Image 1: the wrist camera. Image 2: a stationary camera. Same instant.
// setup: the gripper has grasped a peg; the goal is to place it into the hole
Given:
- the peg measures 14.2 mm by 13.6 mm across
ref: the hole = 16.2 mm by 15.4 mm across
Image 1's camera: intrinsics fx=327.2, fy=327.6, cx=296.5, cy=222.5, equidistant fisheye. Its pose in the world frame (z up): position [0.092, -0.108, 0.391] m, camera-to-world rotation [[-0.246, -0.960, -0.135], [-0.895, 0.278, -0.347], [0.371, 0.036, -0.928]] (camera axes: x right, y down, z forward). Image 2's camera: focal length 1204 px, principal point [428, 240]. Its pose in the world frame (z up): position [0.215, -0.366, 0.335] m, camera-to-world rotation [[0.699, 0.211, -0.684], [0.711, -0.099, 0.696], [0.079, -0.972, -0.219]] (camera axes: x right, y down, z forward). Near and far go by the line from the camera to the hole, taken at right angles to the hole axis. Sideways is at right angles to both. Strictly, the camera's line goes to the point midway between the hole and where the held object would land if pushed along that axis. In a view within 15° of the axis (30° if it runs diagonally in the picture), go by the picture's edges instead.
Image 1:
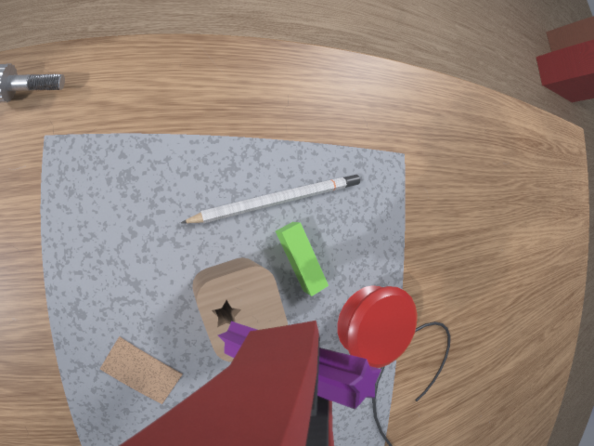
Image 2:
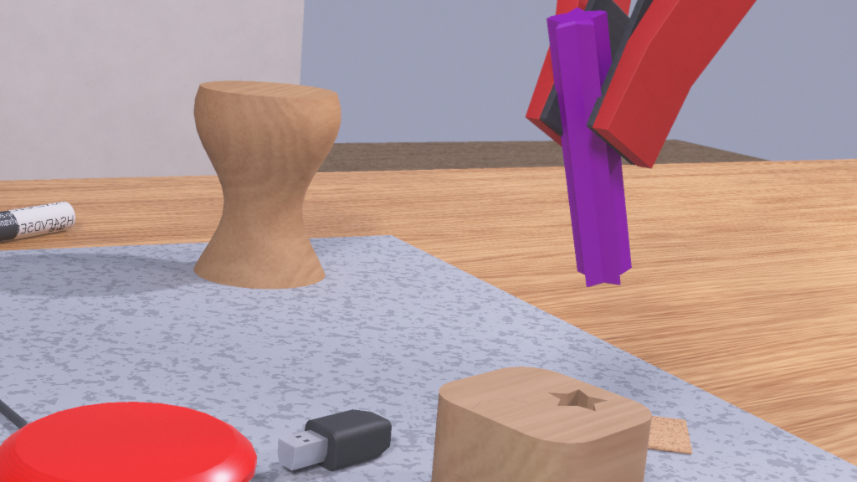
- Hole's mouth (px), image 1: [226, 314]
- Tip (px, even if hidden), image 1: [231, 337]
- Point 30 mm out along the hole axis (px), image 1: [238, 334]
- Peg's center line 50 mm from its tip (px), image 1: [313, 368]
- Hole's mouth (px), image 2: [577, 399]
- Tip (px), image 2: [604, 276]
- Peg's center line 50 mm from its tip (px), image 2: [584, 98]
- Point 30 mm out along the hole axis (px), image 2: [589, 291]
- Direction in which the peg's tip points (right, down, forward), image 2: [0.16, 0.87, 0.46]
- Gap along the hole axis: 34 mm
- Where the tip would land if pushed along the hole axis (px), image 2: [590, 399]
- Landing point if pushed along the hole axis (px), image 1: [219, 314]
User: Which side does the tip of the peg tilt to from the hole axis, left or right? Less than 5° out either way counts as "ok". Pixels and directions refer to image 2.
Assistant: Right
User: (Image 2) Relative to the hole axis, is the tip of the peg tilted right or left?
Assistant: Right
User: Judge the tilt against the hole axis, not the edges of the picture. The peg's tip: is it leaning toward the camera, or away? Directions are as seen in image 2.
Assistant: away
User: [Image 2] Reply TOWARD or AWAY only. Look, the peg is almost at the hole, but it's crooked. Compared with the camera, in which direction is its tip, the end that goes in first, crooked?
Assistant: AWAY
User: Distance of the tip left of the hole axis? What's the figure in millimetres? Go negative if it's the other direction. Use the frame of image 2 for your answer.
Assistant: -3
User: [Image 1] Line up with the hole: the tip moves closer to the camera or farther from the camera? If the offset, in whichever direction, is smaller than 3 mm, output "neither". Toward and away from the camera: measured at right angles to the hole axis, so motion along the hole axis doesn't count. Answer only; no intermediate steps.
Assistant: neither
